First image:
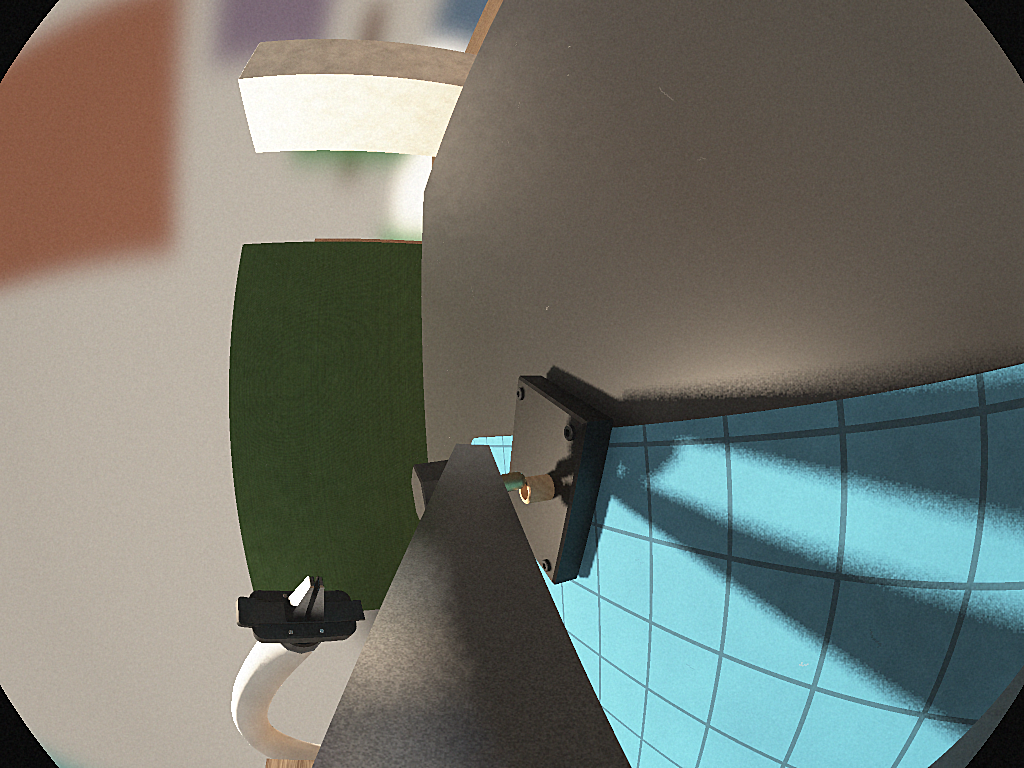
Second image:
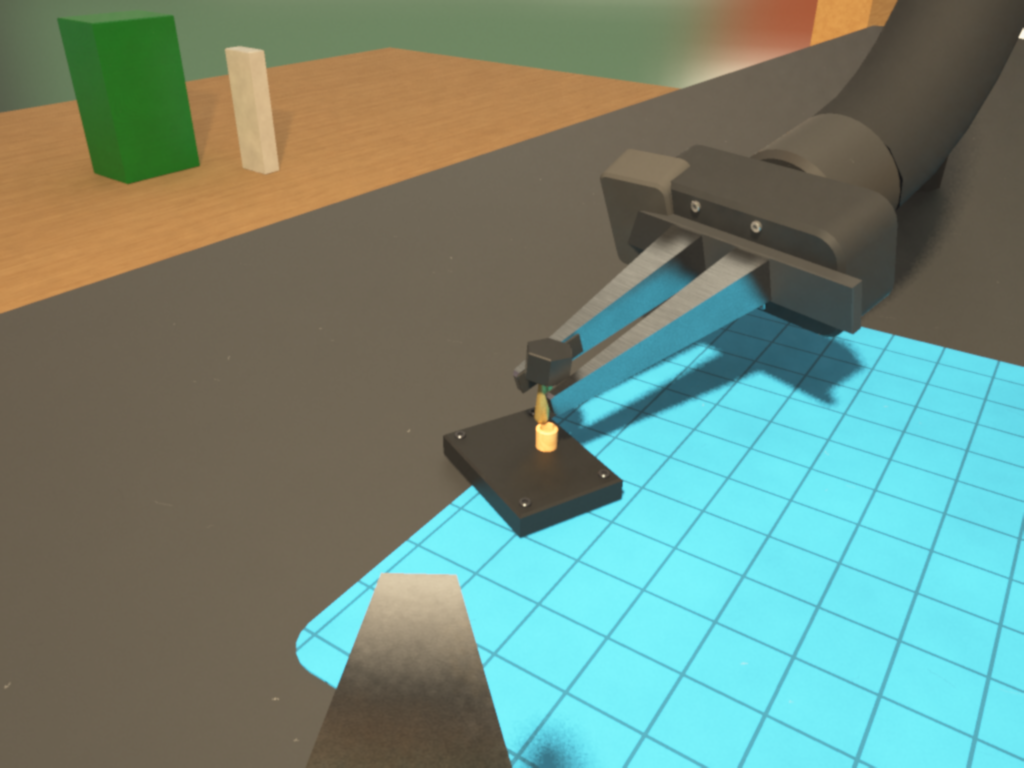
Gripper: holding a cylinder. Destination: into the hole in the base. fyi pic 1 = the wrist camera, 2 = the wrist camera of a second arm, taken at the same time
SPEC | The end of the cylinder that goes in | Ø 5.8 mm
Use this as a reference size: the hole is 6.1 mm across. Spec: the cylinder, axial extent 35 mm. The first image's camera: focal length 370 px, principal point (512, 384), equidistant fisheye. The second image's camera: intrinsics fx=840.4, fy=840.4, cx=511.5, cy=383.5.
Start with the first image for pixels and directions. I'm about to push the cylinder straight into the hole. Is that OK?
Not yet. Swing the cylinder's tail end 4 degrees toward the top of the picture and 2 degrees away from the viewer, pivoting on its leading end. Move the cylinder 3.8 mm toward the bottom of the picture and 2.3 mm away from the viewer. Then guide it straight in.
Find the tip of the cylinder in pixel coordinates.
(524, 479)
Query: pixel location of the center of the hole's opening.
(524, 490)
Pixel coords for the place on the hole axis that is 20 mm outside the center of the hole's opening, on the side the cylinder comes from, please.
(464, 498)
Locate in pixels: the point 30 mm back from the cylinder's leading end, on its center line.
(433, 496)
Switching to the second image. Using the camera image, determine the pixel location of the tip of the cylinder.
(540, 422)
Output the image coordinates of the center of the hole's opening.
(547, 427)
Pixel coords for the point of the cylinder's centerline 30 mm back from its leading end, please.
(548, 358)
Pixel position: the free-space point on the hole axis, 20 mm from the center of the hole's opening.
(548, 385)
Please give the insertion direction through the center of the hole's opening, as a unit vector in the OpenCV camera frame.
[-0.01, 0.86, 0.50]
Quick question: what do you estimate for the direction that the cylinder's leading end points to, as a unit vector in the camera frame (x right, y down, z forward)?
[-0.09, 0.87, 0.49]
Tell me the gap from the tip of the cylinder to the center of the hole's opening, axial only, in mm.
0.2 mm
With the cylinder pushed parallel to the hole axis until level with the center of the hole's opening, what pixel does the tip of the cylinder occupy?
(540, 422)
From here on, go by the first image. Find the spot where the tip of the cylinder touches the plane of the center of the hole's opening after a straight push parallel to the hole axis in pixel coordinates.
(525, 479)
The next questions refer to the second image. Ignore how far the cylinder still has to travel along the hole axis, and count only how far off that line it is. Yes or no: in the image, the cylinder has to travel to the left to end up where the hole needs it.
No
